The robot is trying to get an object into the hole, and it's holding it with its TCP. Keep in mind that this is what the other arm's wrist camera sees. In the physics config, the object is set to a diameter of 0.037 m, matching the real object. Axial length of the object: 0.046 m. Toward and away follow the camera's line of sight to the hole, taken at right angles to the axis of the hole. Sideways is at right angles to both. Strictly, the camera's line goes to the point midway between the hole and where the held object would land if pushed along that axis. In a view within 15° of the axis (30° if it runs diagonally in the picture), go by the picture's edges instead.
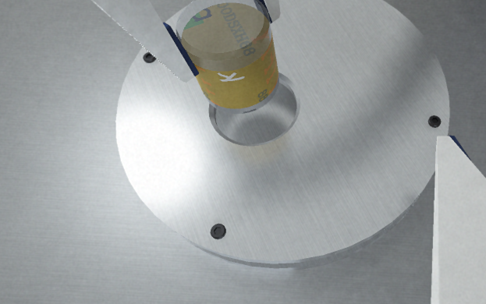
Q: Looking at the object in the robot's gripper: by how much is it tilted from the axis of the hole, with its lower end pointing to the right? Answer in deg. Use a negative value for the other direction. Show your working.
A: Lower end at (241, 83)
30 mm back along its center line: (230, 45)
If it were straight, that would be at (230, 45)
The difference has a component of 0.0 px to the right
At about 2.37 px/mm, that's 0.0 / 2.37 = 0.0 mm
Its tail end leans asin(0.0 / 30) = 0° that way
Answer: 0
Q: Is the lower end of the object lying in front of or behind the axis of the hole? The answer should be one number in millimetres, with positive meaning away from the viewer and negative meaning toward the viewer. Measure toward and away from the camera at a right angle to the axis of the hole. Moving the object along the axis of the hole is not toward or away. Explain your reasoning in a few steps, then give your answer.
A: Lower end at (241, 83), hole at (255, 104)
Gap along the axis ≈ 11.7 mm
Pushed straight in, it lands at (245, 95)
Its miss has a component of 11.5 px away from the viewer
Scale that way ≈ 1.64 px/mm
Offset = 11.5 / 1.64 = 7.0 mm
Answer: 7.0
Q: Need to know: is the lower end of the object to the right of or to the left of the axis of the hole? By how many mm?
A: left, 3.2 mm
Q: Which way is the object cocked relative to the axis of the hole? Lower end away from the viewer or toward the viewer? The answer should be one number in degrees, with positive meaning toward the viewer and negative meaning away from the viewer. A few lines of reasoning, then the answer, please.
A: Lower end at (241, 83)
30 mm back along its center line: (230, 45)
If it were straight, that would be at (230, 45)
The difference has a component of 0.0 px toward the viewer
At about 1.8 px/mm, that's 0.0 / 1.8 = 0.0 mm
Its tail end leans asin(0.0 / 30) = 0° that way
Answer: 0
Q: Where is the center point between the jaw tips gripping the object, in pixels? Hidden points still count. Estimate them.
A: (232, 46)
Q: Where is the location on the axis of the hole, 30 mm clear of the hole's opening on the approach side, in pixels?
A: (245, 71)
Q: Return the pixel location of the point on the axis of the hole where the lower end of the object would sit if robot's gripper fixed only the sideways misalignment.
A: (251, 92)
